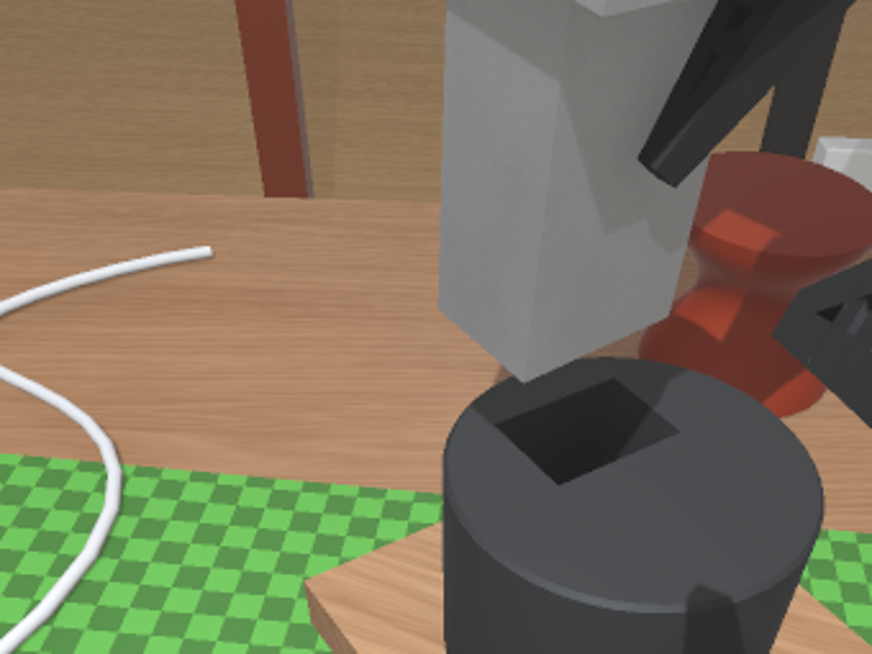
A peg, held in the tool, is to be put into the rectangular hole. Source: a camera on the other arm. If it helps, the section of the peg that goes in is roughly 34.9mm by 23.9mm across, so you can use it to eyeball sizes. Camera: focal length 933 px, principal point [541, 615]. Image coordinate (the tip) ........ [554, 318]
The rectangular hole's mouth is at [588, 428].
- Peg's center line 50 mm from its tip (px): [598, 13]
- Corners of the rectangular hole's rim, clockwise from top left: [493, 424], [614, 377], [681, 432], [558, 486]
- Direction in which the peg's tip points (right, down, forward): [-0.11, 0.60, 0.79]
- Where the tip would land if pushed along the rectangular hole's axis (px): [539, 480]
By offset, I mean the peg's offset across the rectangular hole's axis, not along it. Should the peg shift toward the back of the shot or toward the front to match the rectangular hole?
Toward the back
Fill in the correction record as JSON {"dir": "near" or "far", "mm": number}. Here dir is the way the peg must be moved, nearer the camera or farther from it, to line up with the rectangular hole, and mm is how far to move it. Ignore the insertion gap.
{"dir": "far", "mm": 19.5}
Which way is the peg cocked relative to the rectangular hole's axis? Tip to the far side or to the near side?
Far side
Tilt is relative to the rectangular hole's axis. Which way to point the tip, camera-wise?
Toward the camera.
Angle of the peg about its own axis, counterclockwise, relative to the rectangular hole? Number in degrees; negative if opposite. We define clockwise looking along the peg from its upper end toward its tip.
4
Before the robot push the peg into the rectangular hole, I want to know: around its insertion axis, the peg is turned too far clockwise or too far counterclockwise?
Too far counterclockwise
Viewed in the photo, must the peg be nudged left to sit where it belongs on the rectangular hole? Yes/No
No
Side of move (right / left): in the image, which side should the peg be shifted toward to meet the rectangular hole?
Right
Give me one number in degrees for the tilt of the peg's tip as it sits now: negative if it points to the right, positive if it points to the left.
+3°
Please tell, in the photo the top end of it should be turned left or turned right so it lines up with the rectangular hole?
left
